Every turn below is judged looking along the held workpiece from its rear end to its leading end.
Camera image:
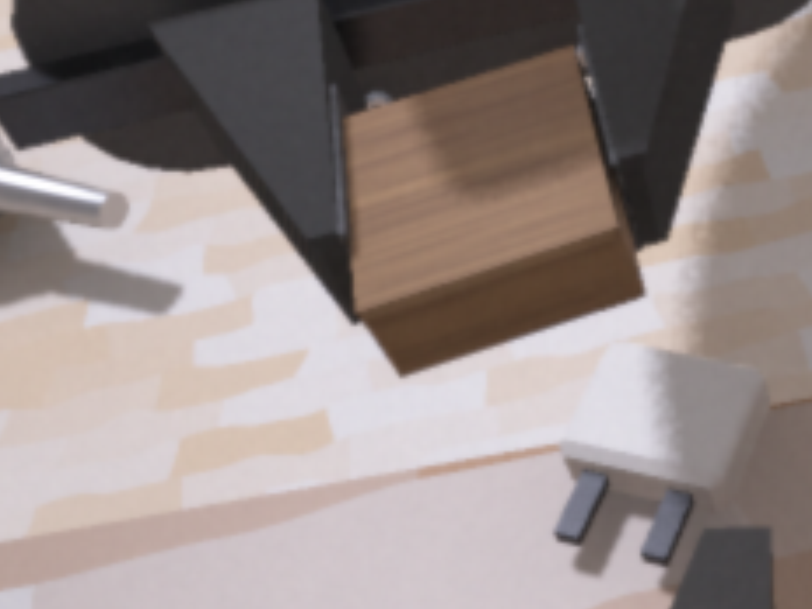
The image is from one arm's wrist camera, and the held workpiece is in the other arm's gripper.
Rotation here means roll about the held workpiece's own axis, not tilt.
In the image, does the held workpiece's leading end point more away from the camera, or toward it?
Toward
